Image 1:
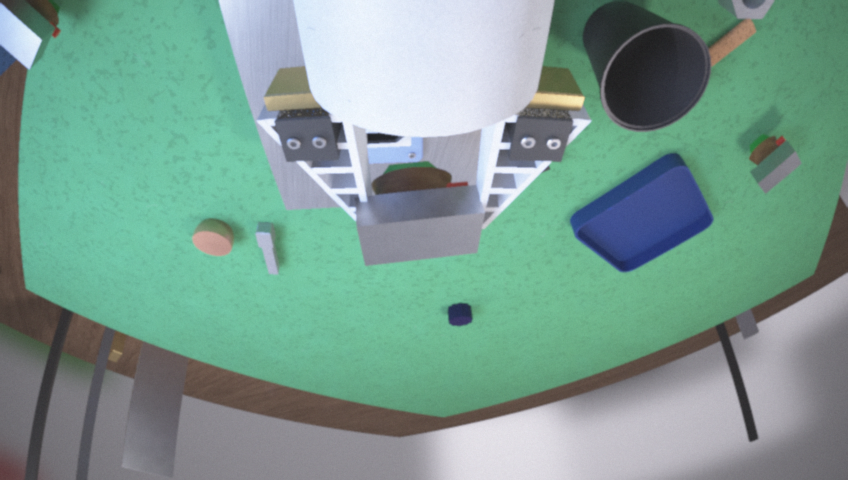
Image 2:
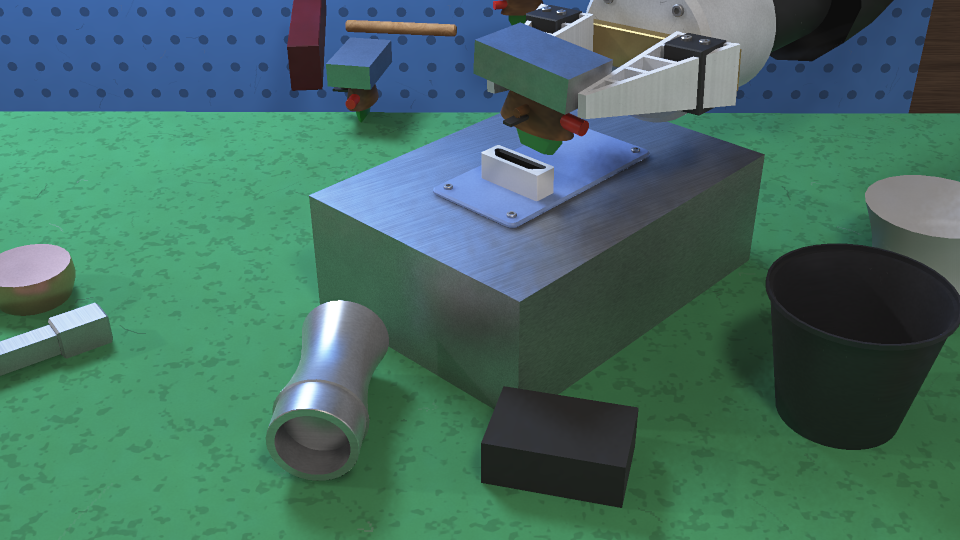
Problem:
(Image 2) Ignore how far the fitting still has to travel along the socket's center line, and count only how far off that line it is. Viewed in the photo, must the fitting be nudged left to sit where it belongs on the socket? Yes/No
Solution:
Yes

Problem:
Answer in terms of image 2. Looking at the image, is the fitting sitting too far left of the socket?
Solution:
No

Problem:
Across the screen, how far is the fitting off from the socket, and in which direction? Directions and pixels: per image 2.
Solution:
6.8 mm to the right

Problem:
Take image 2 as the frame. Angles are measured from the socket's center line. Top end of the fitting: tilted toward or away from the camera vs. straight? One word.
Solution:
toward

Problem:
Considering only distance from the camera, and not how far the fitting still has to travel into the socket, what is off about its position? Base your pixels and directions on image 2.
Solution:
It is too close to the camera

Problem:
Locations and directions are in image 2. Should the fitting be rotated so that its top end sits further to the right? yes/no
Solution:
no

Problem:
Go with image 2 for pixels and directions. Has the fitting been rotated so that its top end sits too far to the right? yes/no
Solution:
yes
